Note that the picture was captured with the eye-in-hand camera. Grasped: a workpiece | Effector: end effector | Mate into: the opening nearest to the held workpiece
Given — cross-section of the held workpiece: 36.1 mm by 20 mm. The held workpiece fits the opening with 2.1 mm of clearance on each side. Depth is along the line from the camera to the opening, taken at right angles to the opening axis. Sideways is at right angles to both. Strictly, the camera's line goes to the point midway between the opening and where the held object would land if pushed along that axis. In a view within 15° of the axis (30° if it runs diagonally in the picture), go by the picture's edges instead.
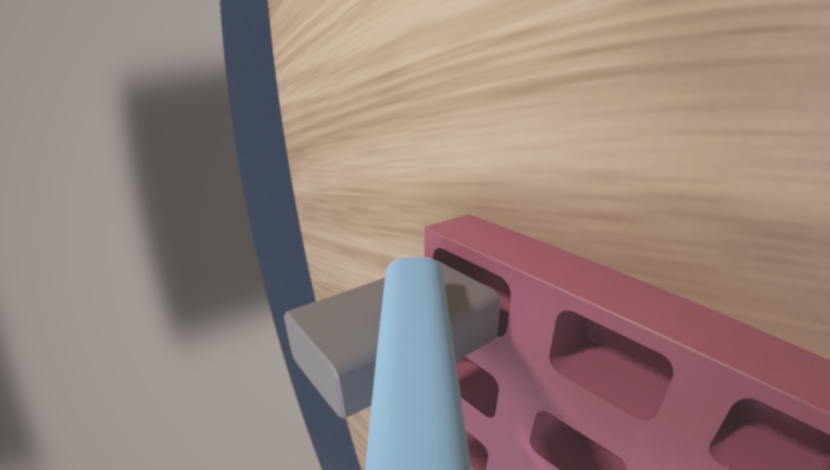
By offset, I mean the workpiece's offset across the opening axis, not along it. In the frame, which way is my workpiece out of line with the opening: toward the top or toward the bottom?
bottom

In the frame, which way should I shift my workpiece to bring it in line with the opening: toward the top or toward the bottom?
top

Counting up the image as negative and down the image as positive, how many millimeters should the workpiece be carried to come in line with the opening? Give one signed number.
-2 mm
